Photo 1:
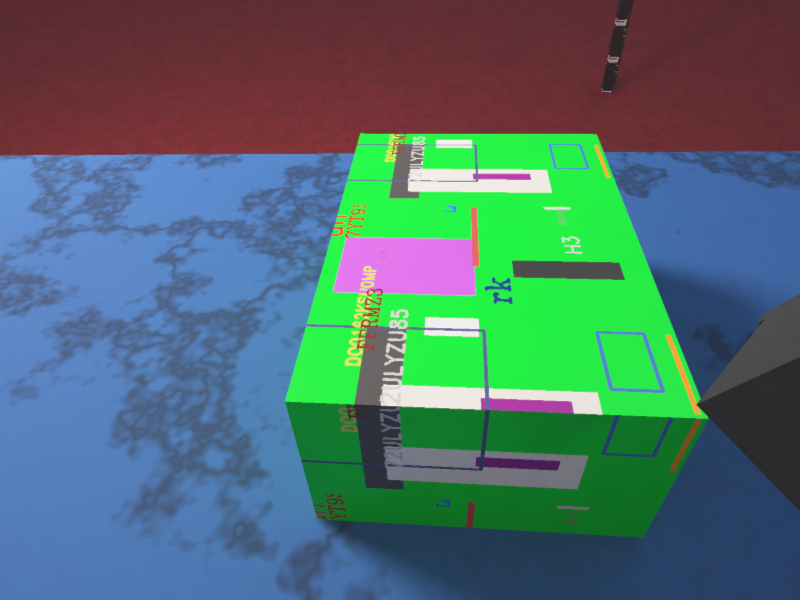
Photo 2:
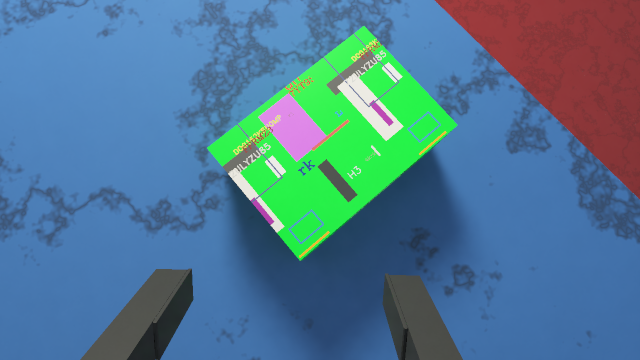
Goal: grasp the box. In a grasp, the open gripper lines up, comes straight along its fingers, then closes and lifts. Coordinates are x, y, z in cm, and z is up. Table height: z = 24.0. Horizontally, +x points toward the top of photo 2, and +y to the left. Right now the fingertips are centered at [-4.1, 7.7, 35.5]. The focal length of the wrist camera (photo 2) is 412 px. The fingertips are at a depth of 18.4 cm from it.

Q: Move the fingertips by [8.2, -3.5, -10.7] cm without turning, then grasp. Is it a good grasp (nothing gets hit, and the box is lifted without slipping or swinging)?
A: No.

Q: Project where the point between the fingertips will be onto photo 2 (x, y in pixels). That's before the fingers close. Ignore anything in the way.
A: [345, 162]
